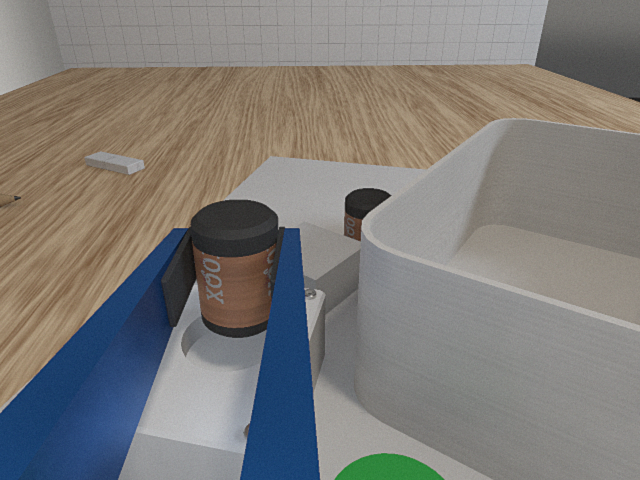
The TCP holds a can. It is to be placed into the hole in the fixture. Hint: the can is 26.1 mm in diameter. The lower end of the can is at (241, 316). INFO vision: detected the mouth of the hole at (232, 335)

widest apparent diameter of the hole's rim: 102 px
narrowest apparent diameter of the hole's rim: 65 px
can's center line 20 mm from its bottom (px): (238, 265)
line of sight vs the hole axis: 50°
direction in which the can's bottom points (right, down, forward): [-0.02, 0.88, 0.47]
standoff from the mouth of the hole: 5.4 mm
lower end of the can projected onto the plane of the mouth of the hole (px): (243, 329)
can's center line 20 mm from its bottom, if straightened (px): (236, 266)
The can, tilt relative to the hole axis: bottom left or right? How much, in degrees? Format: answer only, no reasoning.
1° left
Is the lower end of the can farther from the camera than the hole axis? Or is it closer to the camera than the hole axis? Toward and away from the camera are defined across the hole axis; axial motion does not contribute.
farther
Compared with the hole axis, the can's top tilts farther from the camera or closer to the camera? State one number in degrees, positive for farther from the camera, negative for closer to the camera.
1
